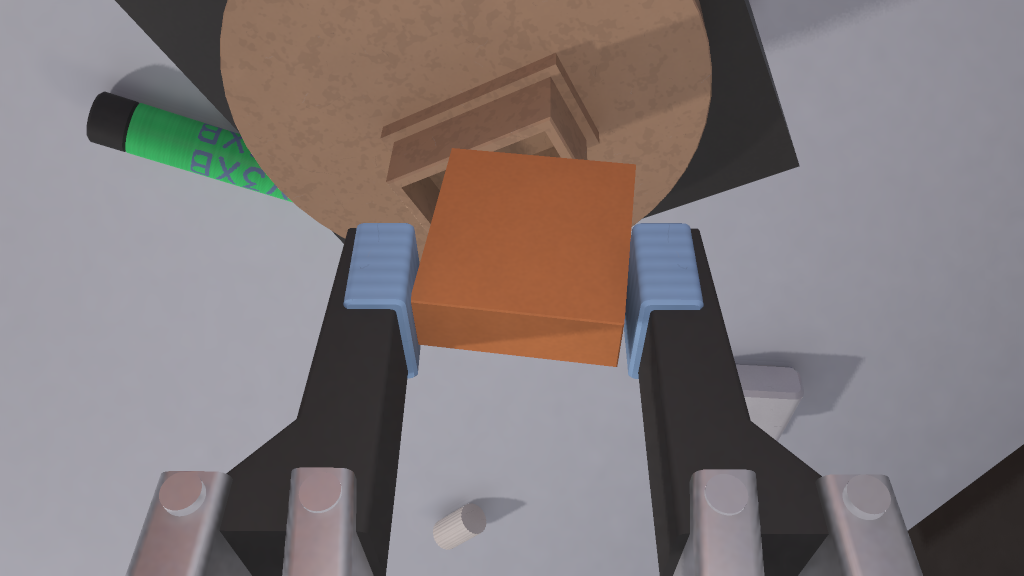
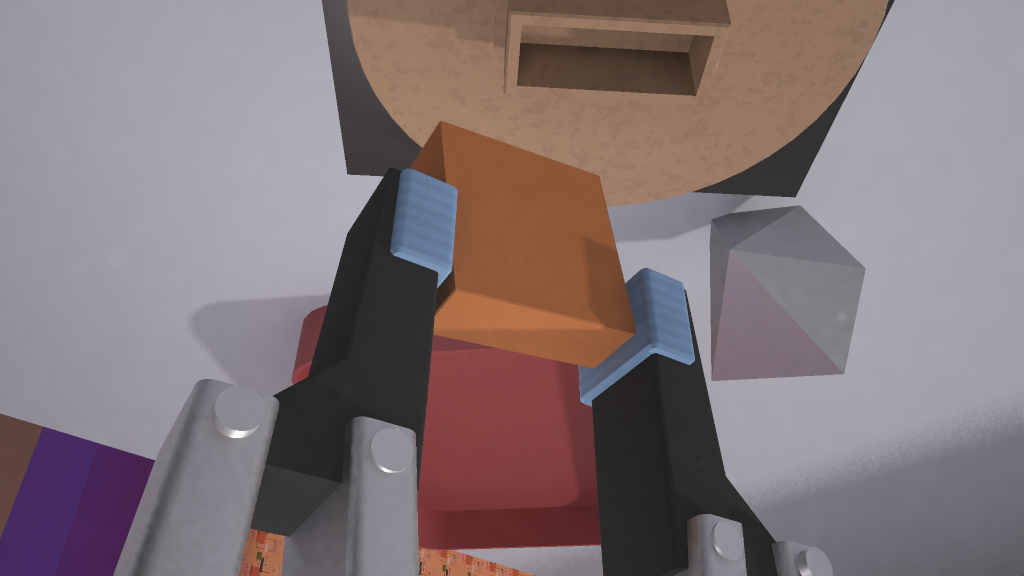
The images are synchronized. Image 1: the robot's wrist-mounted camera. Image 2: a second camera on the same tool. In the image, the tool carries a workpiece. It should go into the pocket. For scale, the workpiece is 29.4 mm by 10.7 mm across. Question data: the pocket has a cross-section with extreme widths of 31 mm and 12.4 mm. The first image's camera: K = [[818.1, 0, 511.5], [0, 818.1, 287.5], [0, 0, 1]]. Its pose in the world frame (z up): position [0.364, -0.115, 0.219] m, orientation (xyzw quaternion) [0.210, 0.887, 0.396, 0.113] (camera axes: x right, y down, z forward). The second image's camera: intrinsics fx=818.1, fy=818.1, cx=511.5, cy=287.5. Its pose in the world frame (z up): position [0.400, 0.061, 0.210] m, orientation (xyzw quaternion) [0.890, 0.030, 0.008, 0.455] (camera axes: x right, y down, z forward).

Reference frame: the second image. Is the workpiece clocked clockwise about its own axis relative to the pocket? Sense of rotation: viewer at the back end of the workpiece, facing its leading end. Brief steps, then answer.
Across its leading end, its midline runs from (424, 143) to (581, 195)
Matched to the pocket, that would run from (415, 174) to (595, 166)
So it's rolled about 27° clockwise
So: Yes
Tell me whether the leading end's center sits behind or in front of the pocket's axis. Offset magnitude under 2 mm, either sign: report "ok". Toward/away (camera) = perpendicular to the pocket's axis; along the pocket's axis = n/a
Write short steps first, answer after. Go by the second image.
The second image: leading end at (507, 170), pocket at (612, 61)
The first image: leading end at (542, 179), pocket at (486, 182)
Let g be the gap along the axis, d the offset away from the second image's camera, and s the offset to the right in the second image
s ≈ -17.8 mm
In the second image it looks 14.8 mm out along the axis: 0.63 g + 0.77 d + 0.08 s = 14.8
In the first image it looks -1.3 mm out along the axis: 0.66 g - 0.57 d + 0.48 s = -1.3
Solving: g = 17.1 mm, d = 7.1 mm
So: Behind
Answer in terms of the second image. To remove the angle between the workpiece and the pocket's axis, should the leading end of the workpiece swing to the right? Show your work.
Leading end at (507, 170)
30 mm back along its center line: (530, 325)
If it were straight, that would be at (503, 325)
The difference has a component of 26.4 px to the right
At about 7.11 px/mm, that's 26.4 / 7.11 = 3.7 mm
Its back end leans asin(3.7 / 30) = 7° that way, so its leading end points to the left
So: Yes
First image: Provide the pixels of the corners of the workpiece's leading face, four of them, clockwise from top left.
(452, 147), (636, 163), (629, 210), (456, 194)
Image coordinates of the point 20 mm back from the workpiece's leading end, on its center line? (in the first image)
(526, 273)
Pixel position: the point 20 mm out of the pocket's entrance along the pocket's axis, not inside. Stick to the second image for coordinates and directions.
(620, 147)
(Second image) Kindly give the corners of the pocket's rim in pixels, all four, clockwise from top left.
(521, 24), (714, 36), (696, 95), (516, 85)
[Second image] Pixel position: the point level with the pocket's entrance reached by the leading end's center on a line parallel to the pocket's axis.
(508, 99)
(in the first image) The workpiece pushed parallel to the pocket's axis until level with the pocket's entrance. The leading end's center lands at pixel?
(543, 116)
